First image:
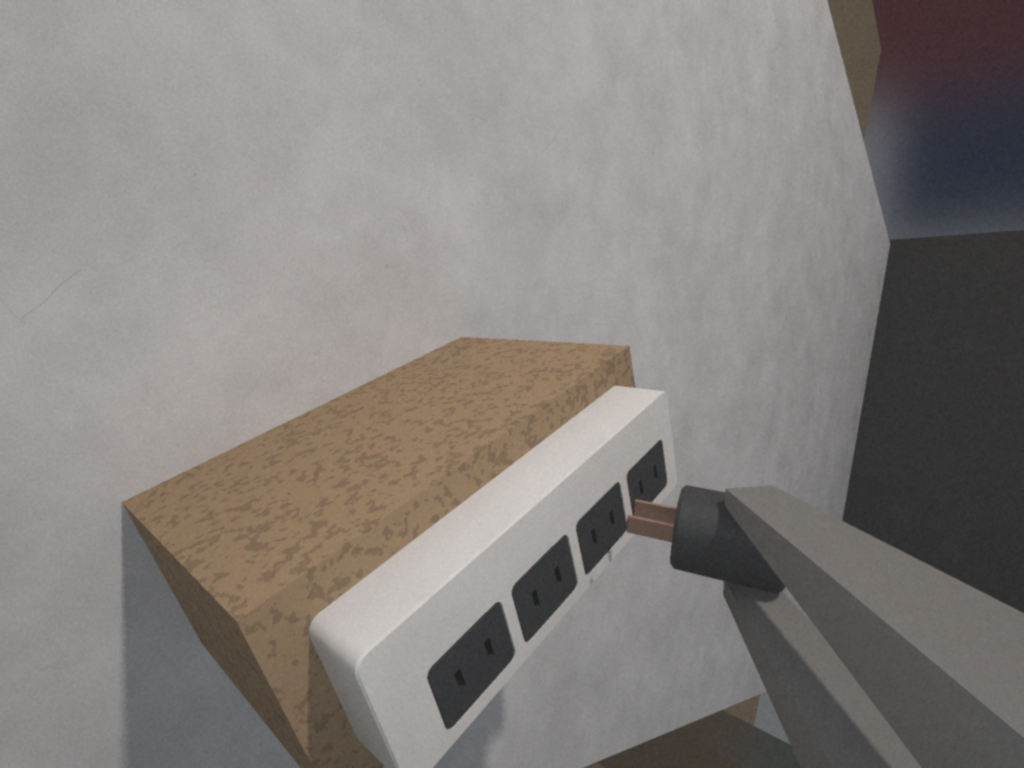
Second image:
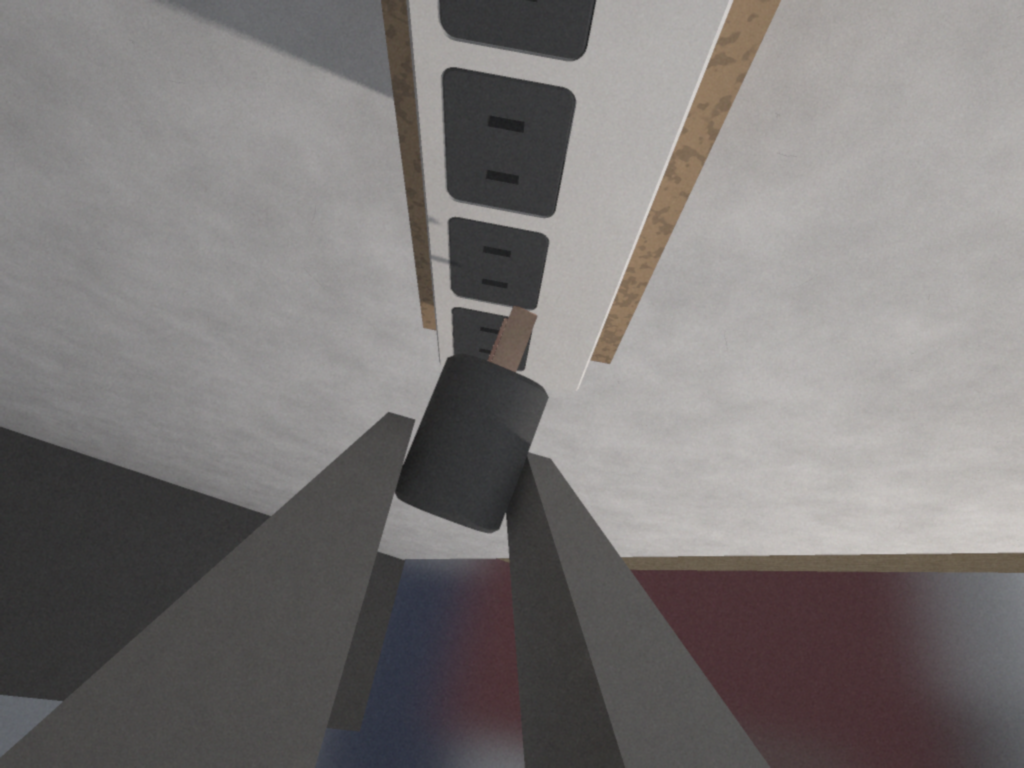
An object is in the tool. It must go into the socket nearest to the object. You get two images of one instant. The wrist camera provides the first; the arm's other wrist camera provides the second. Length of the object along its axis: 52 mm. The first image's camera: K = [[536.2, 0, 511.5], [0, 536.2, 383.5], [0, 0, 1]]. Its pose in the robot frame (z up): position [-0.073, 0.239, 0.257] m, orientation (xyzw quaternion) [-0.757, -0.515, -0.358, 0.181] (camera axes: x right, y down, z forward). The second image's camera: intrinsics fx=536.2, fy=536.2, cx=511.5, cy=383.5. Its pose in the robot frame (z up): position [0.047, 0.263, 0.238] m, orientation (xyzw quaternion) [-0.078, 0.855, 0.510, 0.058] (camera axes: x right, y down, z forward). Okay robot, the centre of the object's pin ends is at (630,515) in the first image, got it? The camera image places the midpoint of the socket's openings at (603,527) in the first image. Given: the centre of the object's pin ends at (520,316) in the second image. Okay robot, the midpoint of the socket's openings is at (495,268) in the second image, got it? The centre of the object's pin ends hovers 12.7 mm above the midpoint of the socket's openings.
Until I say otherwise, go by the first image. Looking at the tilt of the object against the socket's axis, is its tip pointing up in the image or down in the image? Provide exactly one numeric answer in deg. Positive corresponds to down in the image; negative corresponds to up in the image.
5

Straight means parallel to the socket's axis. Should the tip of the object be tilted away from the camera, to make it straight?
Yes

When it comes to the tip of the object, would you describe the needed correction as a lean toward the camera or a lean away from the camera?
Away

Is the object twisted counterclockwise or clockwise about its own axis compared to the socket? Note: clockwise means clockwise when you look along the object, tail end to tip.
Clockwise

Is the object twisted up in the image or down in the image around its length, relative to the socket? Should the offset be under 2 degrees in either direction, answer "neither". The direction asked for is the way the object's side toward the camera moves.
Up

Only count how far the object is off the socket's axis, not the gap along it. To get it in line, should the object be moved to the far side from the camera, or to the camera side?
To the far side from the camera, 5.3 mm.

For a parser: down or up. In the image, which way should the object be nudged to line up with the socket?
down
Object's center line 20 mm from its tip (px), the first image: (687,527)
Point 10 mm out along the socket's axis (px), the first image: (625,534)
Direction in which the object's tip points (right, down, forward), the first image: [-0.92, -0.12, 0.38]
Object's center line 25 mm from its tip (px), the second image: (484,407)
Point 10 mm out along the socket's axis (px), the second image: (488,298)
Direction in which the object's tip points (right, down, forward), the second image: [0.36, -0.92, 0.17]
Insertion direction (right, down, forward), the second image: [0.18, -0.86, 0.47]
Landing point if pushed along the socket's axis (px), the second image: (528,277)
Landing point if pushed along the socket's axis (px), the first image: (601,506)

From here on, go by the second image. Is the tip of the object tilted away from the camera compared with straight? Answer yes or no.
no

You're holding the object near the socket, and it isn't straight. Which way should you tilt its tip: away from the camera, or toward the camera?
away
